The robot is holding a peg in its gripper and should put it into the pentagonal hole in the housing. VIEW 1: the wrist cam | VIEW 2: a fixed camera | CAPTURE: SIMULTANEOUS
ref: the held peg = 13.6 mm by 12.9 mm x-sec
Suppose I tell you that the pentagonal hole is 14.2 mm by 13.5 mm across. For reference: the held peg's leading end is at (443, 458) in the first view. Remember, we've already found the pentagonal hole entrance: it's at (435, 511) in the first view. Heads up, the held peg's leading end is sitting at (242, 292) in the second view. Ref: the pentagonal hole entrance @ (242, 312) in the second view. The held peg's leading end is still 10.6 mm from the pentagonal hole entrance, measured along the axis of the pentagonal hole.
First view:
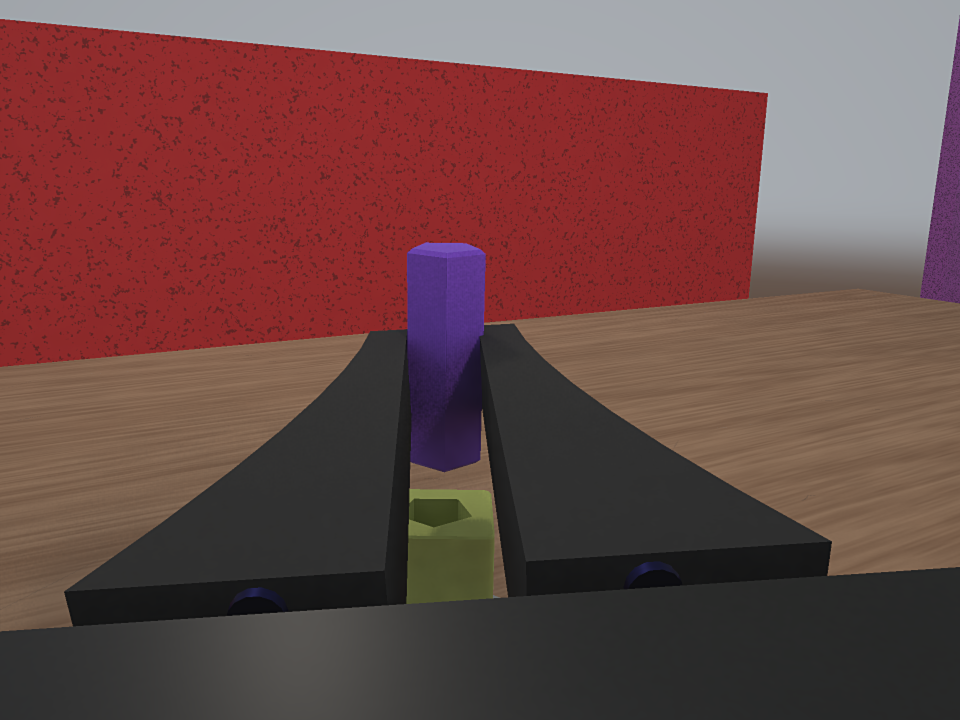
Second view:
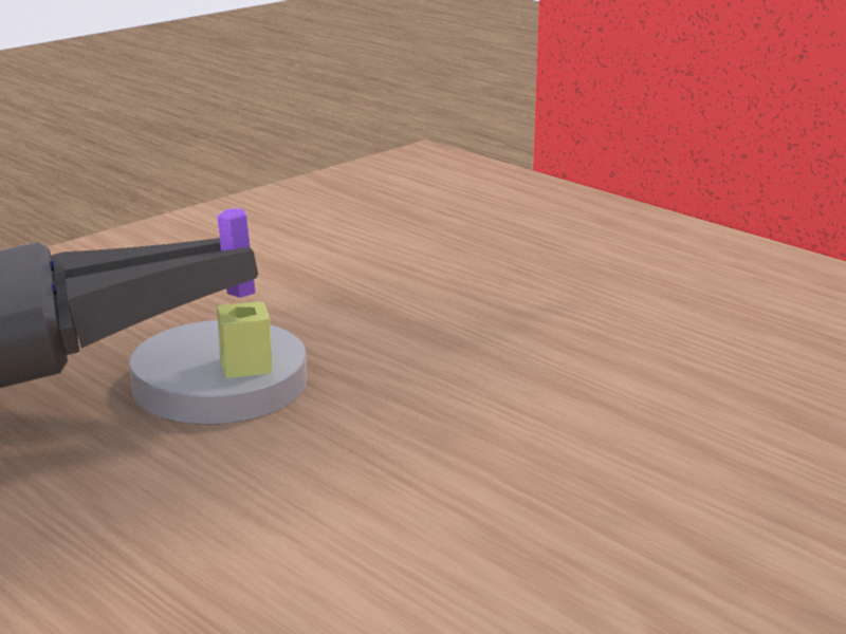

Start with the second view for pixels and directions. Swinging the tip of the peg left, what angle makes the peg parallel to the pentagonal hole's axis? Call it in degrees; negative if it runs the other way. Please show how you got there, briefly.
Tip at (242, 292)
30 mm back along its center line: (234, 233)
If it were straight, that would be at (238, 232)
The difference has a component of 3.9 px left
At about 2.2 px/mm, that's 3.9 / 2.2 = 1.8 mm
Its back end leans asin(1.8 / 30) = 3° that way, so its tip points right
=> 3
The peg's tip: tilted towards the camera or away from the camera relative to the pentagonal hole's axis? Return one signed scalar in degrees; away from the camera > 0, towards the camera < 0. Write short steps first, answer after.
If it were straight, the peg would be seen about 67° from end-on
It's seen about 67° from end-on
Its back end leans 67 - 67 = 0°
=> 0
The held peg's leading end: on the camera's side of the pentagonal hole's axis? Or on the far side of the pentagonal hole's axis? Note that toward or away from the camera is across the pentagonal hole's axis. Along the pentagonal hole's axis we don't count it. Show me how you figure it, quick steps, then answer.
The second view: tip at (242, 292), pentagonal hole at (242, 312)
The first view: tip at (443, 458), pentagonal hole at (435, 511)
Let g be the gap along the axis, d the offset away from the second view's camera, and s the offset to the right in the second view
s ≈ 0.1 mm
In the second view it looks 9.1 mm out along the axis: 0.92 g + 0.4 d = 9.1
In the first view it looks 1.5 mm across the axis (right is positive): -0.99 d + 0.13 s = 1.5
Solving: g = 10.5 mm, d = -1.5 mm
=> Camera's side
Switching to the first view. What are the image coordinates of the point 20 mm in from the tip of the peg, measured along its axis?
(445, 357)
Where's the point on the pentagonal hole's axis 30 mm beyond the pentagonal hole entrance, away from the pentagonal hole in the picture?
(436, 358)
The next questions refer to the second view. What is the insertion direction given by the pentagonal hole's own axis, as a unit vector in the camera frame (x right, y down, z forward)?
[0.00, 0.91, 0.41]
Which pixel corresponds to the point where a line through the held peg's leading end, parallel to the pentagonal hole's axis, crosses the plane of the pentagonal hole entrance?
(243, 313)
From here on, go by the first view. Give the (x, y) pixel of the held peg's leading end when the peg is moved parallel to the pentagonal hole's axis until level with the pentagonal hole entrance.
(443, 511)
